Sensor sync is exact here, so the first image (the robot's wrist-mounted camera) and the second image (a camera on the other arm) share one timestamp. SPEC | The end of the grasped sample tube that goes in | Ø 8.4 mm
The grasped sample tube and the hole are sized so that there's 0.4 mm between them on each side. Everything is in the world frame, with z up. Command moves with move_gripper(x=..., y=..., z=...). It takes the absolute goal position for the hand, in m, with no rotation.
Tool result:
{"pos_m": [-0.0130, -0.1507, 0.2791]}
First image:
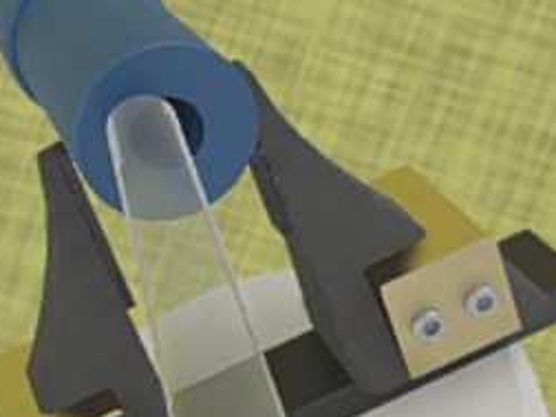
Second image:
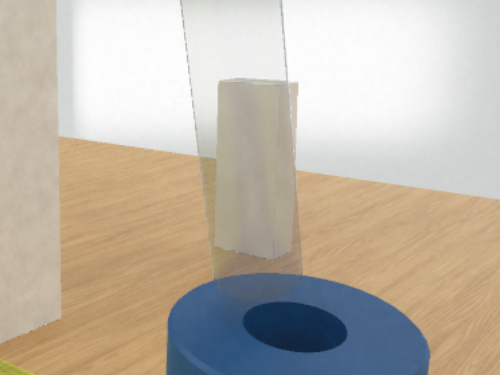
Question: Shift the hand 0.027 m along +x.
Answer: move_gripper(x=0.0140, y=-0.1507, z=0.2791)
